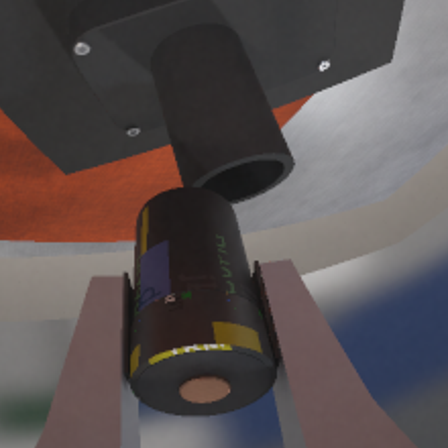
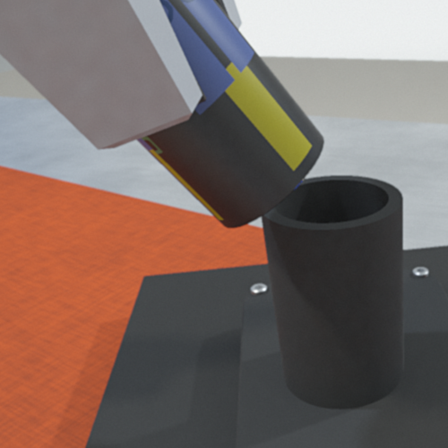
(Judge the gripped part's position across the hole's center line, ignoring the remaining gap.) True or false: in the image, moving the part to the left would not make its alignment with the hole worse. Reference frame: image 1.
False
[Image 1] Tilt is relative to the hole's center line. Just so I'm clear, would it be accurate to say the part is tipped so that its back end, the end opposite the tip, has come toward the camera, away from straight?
Yes
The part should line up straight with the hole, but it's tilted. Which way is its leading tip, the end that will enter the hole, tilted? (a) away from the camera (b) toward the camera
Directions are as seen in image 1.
a
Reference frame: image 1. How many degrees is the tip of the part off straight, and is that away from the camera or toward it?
34°, away from the camera
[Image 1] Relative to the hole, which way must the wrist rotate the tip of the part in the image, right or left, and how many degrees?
Left, 4 degrees
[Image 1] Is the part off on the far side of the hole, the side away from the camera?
No
